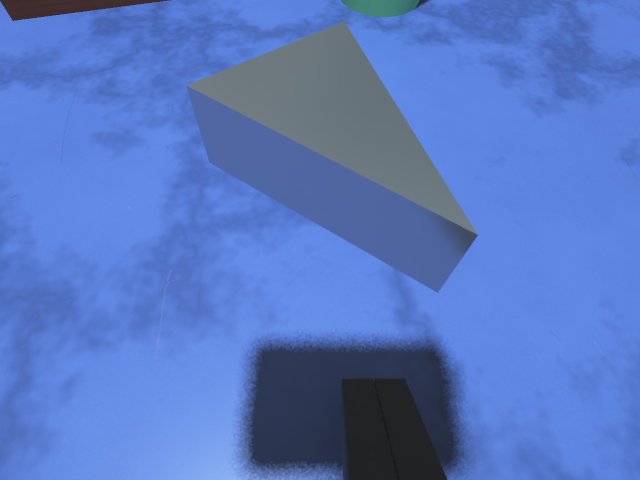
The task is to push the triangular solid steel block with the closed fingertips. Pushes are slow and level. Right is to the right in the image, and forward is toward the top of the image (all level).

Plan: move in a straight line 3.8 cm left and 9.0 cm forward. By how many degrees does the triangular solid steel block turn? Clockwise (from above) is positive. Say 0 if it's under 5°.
11
